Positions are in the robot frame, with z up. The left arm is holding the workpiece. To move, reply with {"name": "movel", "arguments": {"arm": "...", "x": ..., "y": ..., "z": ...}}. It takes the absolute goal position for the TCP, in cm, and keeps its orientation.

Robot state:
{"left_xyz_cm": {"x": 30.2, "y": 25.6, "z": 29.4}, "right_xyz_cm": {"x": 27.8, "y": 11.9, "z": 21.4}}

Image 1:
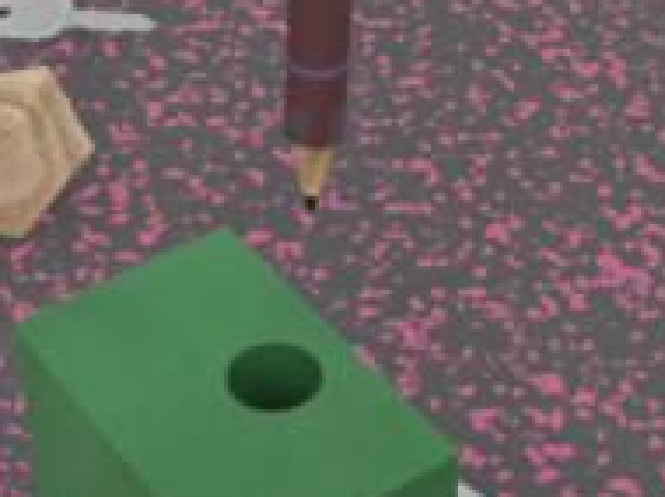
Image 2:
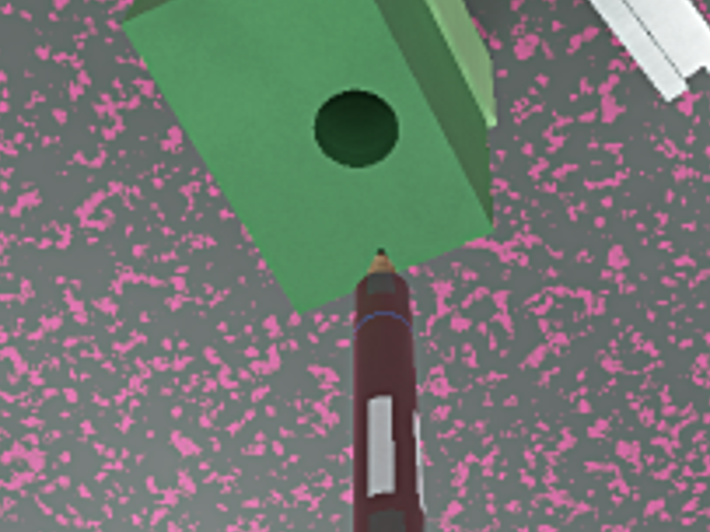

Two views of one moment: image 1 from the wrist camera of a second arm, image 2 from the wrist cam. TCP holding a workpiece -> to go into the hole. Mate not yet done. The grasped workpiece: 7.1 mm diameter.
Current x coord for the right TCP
27.8 cm

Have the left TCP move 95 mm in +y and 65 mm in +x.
{"name": "movel", "arguments": {"arm": "left", "x": 36.7, "y": 35.1, "z": 29.4}}
